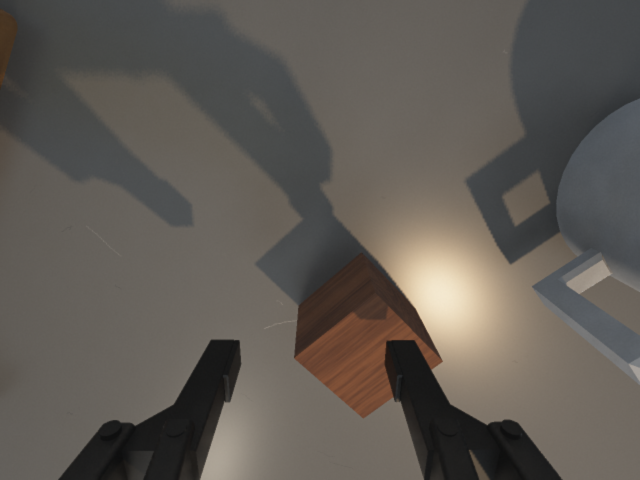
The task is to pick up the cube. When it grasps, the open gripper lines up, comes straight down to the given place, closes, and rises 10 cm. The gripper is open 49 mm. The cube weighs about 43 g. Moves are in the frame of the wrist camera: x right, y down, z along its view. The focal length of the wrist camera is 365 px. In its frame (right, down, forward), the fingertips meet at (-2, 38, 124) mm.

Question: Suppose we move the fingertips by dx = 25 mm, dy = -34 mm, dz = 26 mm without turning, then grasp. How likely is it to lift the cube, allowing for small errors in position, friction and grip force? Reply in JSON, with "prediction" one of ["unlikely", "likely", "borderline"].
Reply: {"prediction": "unlikely"}
